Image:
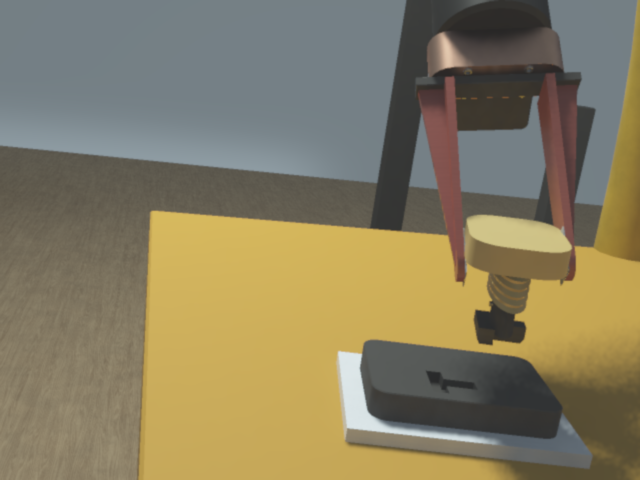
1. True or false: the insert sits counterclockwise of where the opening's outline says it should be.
False.
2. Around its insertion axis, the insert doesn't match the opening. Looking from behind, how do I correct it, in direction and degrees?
Counter-clockwise by 9°
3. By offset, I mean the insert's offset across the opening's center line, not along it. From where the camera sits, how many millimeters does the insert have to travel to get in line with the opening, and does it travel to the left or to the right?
18.1 mm, to the left
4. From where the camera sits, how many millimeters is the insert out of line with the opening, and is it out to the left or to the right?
18.1 mm, to the right
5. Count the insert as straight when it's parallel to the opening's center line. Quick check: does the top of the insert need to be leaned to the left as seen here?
No.
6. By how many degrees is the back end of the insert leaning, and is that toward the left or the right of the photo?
2°, toward the left.
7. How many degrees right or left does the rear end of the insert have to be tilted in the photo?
2° right.
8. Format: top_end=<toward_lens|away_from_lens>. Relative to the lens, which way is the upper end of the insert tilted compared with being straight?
top_end=toward_lens
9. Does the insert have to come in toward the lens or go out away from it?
in
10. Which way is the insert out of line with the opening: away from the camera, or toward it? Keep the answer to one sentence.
It is out of line away from the camera.
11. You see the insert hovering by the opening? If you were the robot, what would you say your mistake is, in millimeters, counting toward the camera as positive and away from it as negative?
-7.4 mm
